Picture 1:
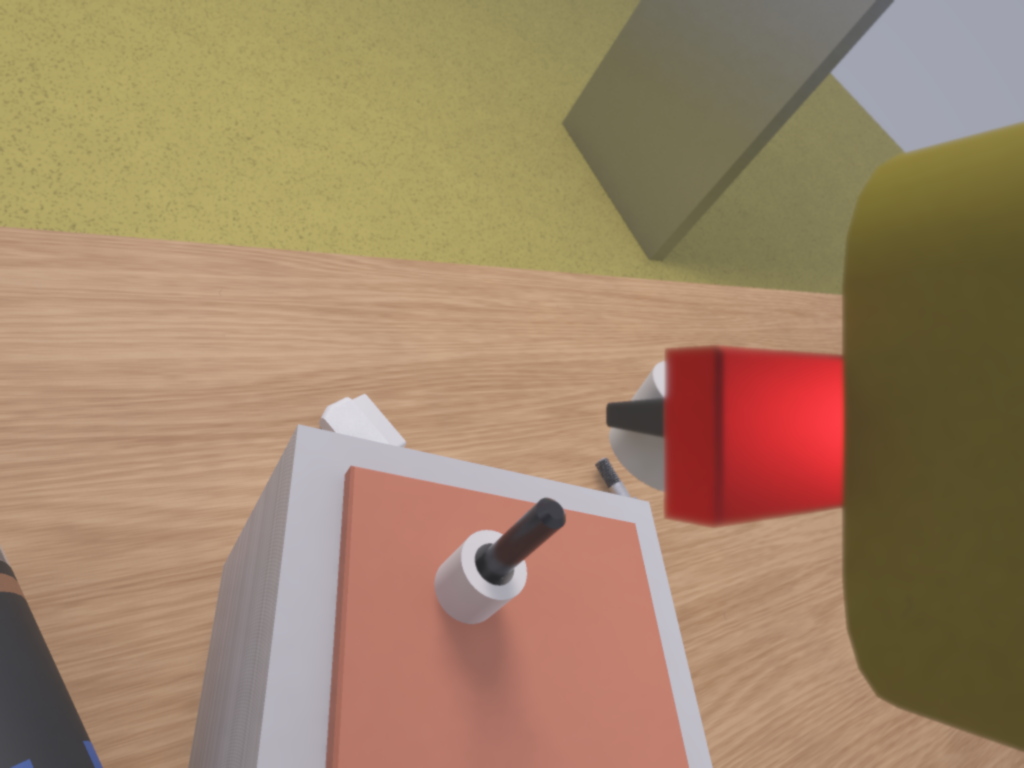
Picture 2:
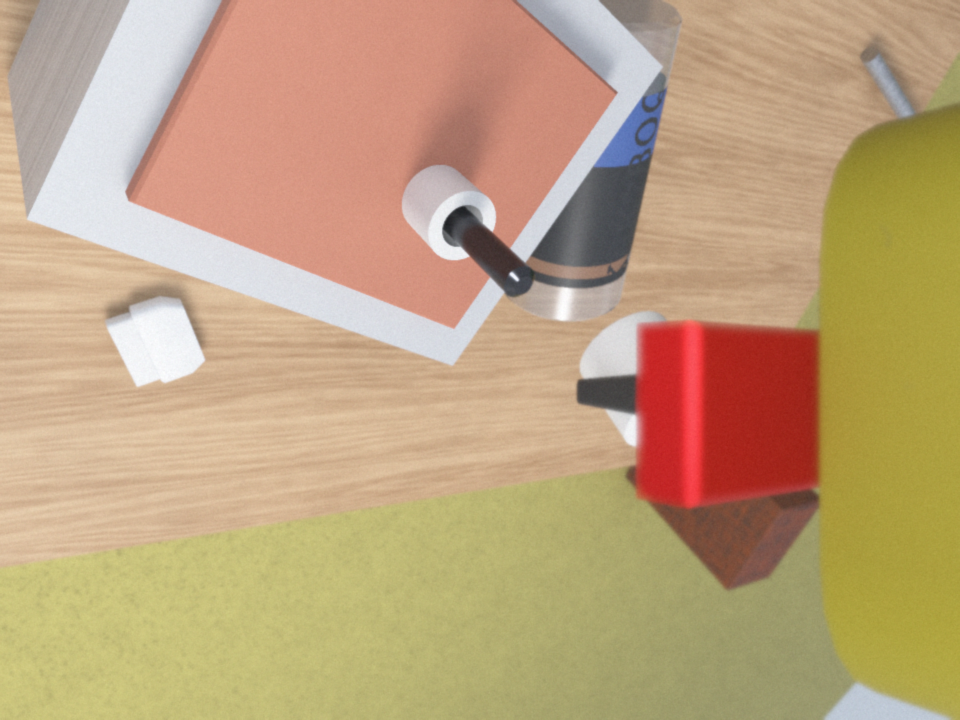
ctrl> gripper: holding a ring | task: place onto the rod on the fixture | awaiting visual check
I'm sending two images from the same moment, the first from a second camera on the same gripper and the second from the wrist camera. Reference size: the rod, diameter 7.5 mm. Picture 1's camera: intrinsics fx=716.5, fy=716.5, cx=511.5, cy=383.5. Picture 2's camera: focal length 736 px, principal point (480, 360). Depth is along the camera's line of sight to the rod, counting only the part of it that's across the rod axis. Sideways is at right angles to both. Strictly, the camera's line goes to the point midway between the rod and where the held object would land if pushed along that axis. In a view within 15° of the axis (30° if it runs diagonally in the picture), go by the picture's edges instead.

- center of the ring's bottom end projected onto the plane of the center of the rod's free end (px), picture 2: (533, 264)
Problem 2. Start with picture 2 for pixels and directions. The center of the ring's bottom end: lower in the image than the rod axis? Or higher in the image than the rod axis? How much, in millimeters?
higher, 5 mm
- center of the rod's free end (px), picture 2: (523, 285)
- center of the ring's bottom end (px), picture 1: (651, 456)
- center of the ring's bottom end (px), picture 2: (622, 347)
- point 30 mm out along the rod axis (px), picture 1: (640, 433)
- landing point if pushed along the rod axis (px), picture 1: (562, 531)
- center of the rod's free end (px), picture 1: (555, 509)
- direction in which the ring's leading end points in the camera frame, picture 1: [-0.41, 0.72, 0.56]
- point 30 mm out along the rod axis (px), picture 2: (609, 369)
